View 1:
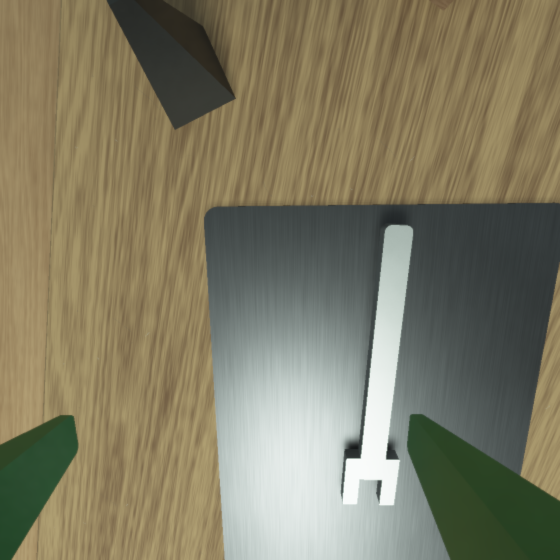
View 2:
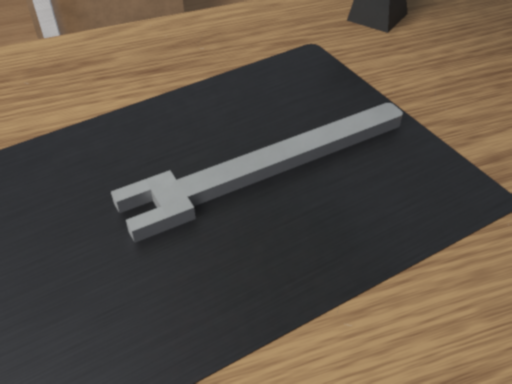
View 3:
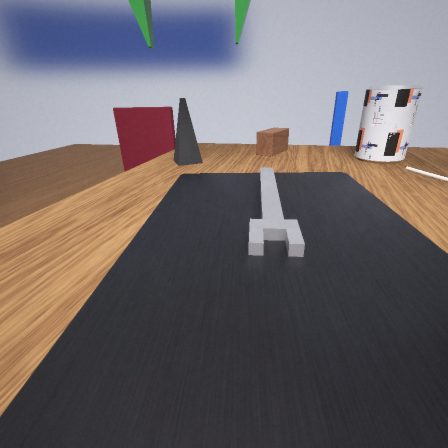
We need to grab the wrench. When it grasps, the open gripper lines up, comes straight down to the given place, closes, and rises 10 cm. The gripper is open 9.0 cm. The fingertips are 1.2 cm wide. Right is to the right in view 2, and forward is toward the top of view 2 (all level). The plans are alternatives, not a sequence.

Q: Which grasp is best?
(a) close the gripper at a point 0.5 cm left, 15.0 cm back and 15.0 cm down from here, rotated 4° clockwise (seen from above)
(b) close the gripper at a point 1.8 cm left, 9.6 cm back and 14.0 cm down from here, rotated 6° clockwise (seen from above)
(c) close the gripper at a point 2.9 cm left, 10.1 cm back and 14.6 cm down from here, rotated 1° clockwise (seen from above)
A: (c)

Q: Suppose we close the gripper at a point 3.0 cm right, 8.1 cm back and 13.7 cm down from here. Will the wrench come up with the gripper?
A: No

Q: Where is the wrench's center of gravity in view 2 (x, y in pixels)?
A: (258, 165)

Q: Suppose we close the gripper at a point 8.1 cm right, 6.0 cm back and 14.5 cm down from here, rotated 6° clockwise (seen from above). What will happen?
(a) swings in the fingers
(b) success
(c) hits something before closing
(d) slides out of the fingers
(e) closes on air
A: a

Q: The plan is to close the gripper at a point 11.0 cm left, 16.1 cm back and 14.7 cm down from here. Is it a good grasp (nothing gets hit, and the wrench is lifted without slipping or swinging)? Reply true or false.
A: false
